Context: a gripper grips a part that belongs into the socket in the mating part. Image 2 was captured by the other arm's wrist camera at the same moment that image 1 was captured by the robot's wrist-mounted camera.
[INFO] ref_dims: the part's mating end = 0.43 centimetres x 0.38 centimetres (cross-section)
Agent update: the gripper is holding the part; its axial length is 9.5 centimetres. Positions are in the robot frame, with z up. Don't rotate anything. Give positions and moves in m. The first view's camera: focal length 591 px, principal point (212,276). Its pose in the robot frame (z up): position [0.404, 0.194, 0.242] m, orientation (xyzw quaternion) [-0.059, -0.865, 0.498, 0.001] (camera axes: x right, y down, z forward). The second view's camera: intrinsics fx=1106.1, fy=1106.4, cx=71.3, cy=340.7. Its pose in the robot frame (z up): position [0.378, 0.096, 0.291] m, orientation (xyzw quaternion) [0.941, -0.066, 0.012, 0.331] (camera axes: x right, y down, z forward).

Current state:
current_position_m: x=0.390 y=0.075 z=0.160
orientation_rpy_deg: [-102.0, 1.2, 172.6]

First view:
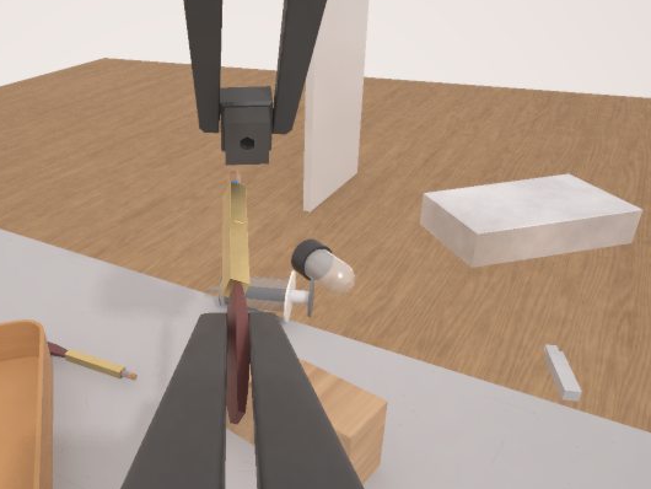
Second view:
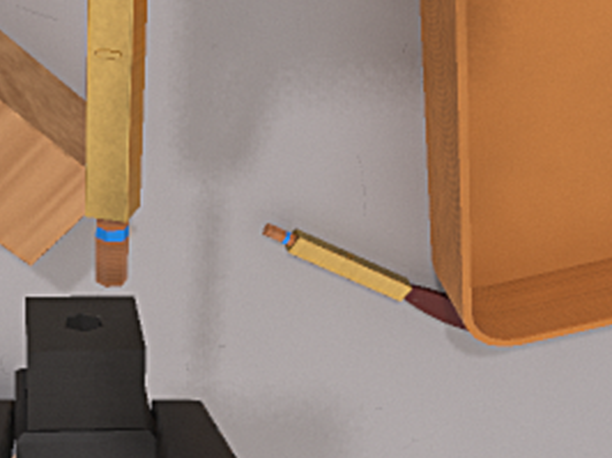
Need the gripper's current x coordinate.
0.390 m
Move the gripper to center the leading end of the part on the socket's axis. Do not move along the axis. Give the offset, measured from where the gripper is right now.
x=-0.004 y=0.003 z=0.011
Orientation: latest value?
[-102.0, 1.2, 172.6]
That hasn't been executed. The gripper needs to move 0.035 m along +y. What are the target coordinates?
x=0.390 y=0.110 z=0.160
